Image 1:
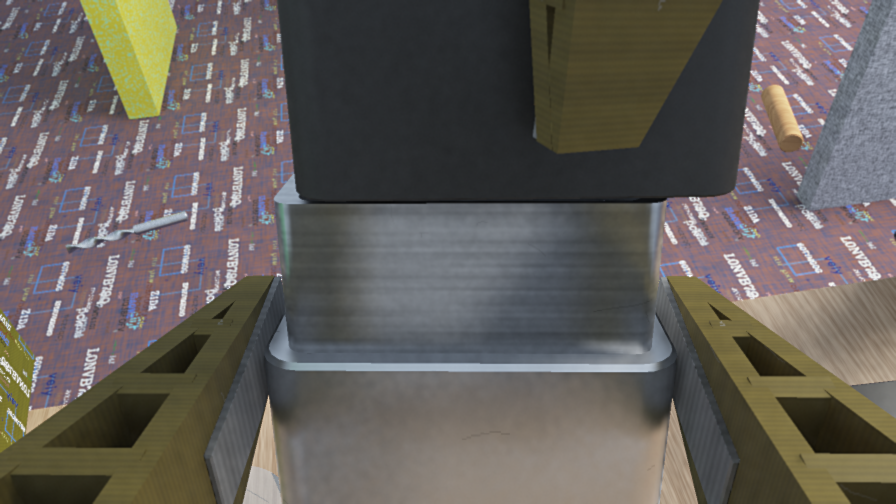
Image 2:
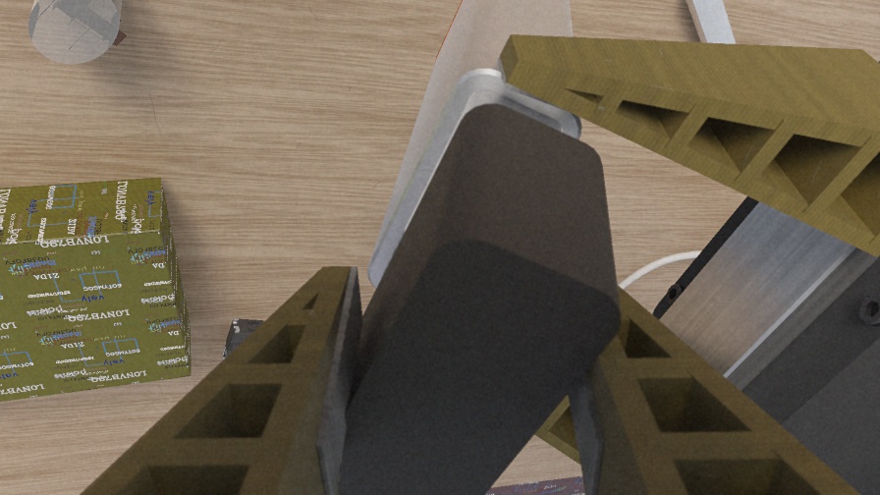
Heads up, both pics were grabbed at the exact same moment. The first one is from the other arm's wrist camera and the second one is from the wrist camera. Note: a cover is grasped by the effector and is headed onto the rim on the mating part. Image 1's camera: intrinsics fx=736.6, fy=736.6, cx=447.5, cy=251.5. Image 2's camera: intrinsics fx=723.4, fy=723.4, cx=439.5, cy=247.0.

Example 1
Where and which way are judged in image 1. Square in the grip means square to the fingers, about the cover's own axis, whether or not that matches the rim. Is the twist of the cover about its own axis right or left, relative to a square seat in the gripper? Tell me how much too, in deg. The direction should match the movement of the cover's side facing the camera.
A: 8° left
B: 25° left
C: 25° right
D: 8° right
B
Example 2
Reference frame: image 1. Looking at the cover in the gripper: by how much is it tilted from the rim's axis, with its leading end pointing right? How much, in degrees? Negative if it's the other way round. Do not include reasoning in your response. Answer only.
1
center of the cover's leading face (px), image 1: (510, 174)
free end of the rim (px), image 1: (469, 182)
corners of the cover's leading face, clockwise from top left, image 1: (323, 155), (692, 150), (747, 197), (287, 202)
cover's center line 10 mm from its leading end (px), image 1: (511, 83)
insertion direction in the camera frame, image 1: [0.01, 0.93, 0.37]
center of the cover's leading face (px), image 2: (468, 257)
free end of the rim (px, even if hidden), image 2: (454, 275)
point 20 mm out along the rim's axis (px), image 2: (437, 374)
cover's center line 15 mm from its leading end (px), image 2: (457, 329)
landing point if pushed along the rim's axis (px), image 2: (468, 252)
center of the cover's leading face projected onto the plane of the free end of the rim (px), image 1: (510, 183)
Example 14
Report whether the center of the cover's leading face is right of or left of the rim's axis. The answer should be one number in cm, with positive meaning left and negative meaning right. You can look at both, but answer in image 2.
-0.16
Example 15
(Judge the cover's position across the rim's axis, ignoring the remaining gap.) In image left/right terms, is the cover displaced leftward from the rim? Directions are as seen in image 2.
No
